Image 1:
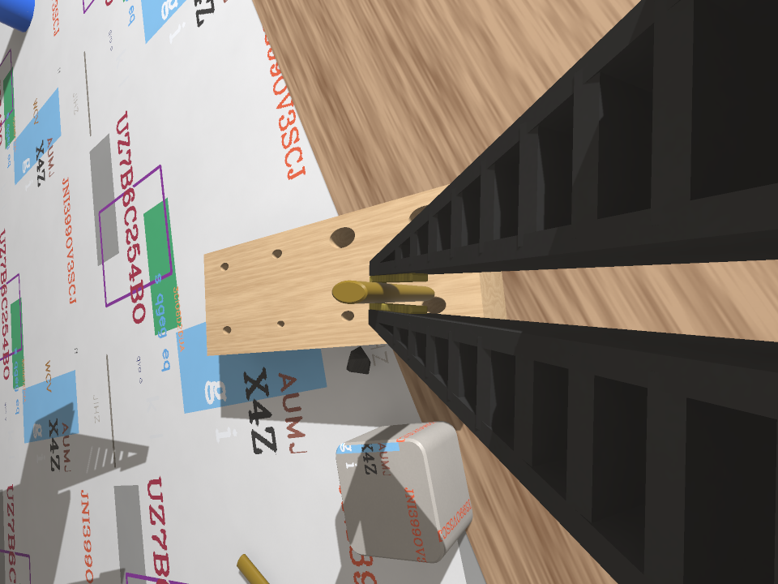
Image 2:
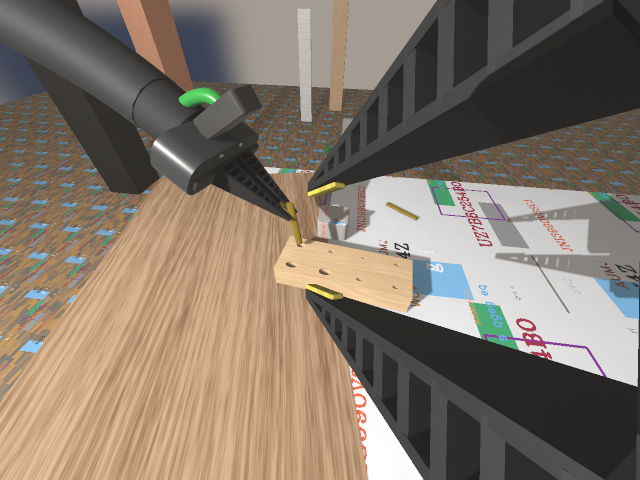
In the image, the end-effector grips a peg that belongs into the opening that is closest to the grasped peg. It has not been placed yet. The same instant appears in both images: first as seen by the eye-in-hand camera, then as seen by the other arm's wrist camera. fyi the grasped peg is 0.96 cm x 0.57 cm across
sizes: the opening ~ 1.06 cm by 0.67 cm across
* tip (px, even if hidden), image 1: (423, 293)
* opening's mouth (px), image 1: (433, 306)
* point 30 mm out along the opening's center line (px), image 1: (393, 304)
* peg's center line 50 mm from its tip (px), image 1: (367, 292)
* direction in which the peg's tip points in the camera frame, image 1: [0.37, 0.01, 0.93]
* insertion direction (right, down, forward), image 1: [0.53, 0.05, 0.85]
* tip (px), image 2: (299, 243)
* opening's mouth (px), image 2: (300, 245)
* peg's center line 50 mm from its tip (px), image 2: (291, 210)
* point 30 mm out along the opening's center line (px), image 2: (299, 228)
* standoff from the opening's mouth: 8.0 mm
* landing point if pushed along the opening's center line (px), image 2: (299, 247)
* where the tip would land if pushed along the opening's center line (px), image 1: (432, 294)
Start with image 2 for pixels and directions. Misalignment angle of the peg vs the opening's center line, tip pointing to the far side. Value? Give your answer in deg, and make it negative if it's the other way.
-6.6
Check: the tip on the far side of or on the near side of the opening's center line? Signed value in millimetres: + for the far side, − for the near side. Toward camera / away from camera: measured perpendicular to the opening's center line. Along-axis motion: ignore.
-4.2
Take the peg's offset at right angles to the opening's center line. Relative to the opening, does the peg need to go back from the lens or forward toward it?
Back from the lens, 4.2 mm.
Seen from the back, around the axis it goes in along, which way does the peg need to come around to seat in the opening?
Counterclockwise
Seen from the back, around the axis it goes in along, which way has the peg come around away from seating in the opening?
Clockwise
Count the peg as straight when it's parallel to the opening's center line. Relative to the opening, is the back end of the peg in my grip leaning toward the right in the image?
No
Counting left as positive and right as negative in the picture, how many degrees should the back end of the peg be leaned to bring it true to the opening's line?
-8.1°
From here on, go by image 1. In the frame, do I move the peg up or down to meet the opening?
down
